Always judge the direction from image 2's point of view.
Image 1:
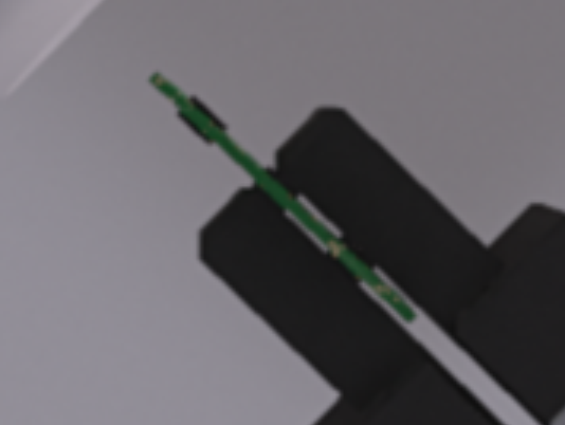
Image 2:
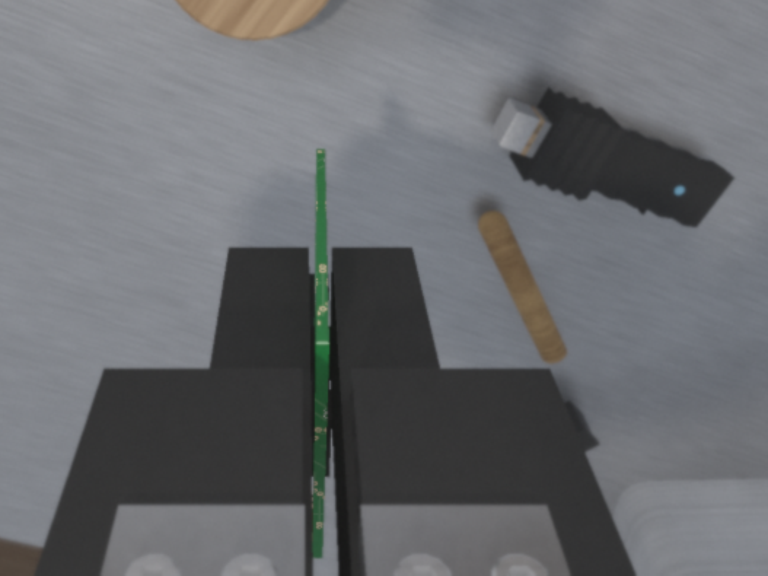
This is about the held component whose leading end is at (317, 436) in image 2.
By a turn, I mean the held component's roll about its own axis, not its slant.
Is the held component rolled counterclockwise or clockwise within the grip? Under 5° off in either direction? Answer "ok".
ok
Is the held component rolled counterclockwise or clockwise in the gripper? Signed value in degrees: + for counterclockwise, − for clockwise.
-1
